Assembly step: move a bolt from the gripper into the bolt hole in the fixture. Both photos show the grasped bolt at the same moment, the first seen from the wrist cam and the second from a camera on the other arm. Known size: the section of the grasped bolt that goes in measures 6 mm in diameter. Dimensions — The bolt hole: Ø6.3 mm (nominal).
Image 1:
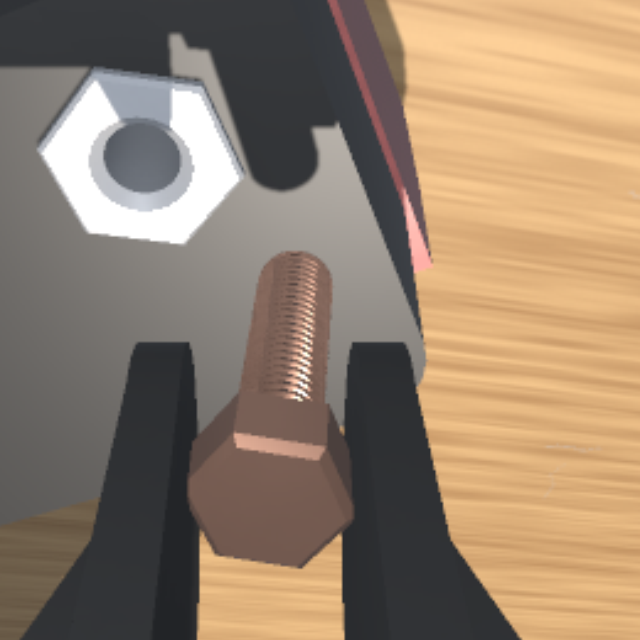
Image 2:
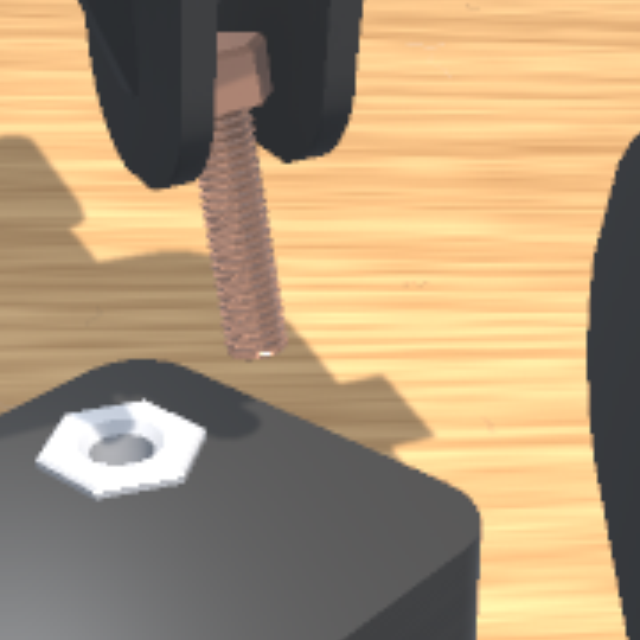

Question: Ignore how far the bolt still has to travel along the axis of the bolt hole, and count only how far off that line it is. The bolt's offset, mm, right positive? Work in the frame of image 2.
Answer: 13 mm
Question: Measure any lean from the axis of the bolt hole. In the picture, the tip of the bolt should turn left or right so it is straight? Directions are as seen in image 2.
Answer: left
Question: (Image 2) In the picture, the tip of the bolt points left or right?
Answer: right
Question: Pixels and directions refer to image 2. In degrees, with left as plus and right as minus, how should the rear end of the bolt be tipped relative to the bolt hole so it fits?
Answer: -7.0°
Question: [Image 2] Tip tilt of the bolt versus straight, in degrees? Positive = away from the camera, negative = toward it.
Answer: -6.1°
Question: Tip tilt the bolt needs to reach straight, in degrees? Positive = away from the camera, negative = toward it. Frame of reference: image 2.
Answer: +6.1°
